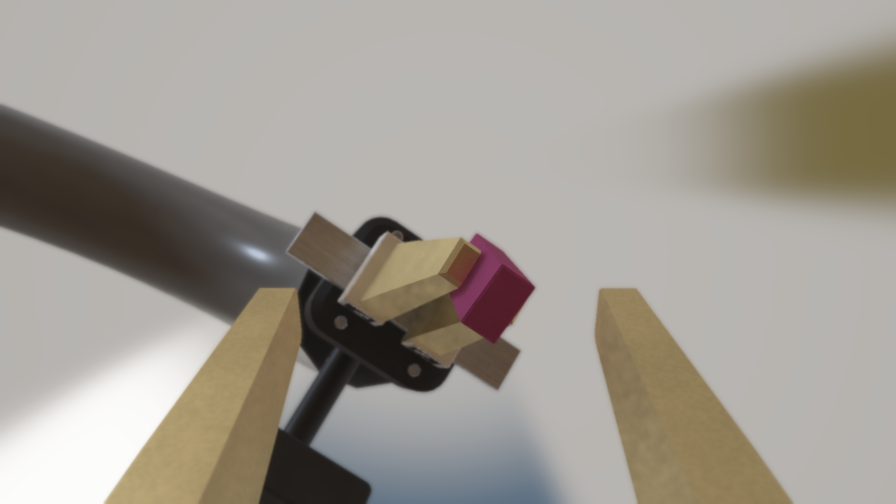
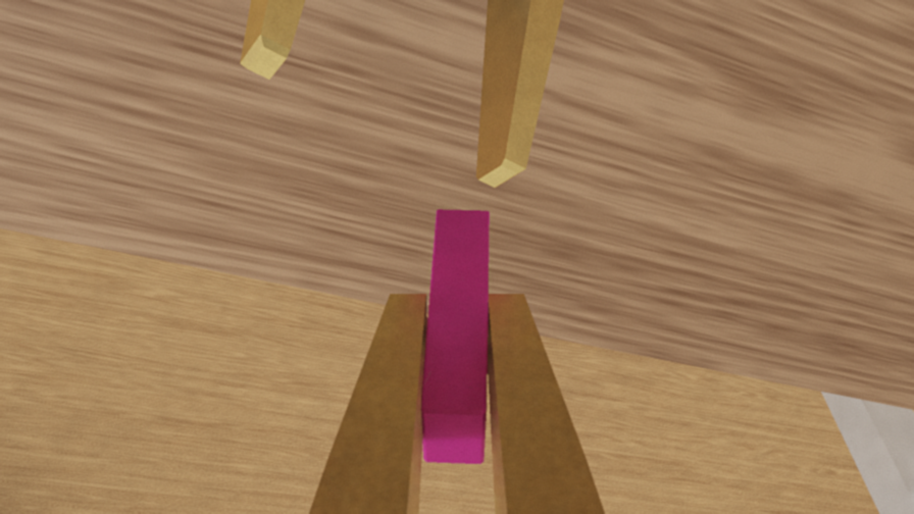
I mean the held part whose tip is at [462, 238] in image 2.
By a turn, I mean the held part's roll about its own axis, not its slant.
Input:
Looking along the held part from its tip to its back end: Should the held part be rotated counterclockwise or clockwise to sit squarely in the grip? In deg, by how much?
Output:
0 deg
